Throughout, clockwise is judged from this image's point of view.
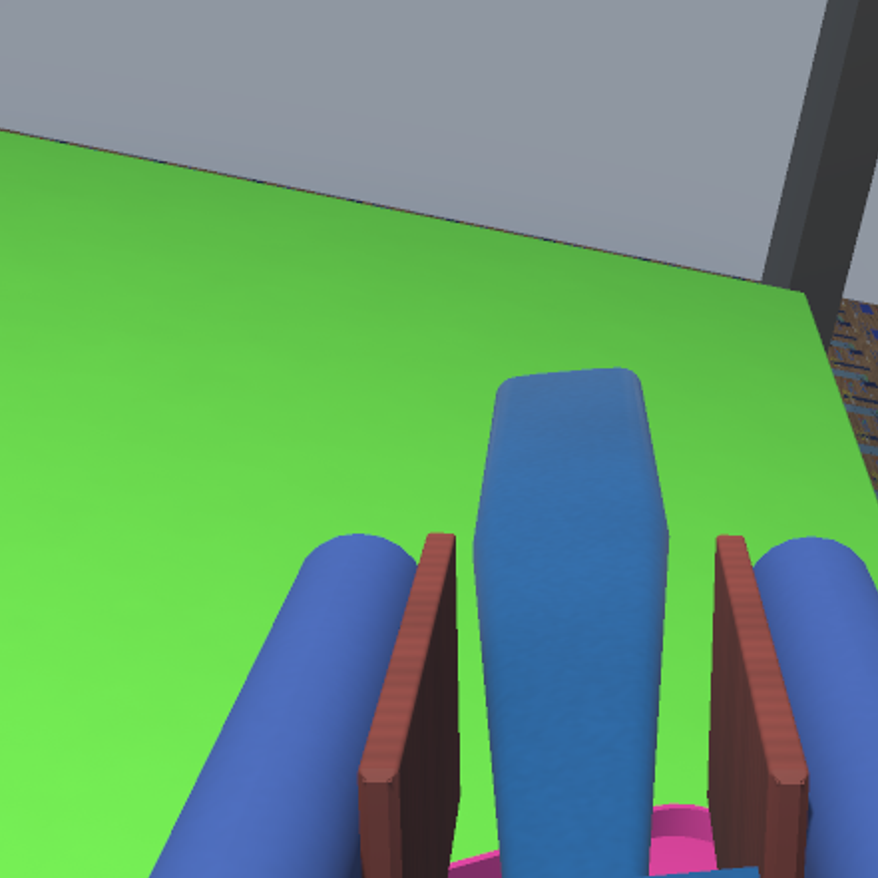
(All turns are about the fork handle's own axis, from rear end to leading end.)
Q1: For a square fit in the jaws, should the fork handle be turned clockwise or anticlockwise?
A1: Clockwise
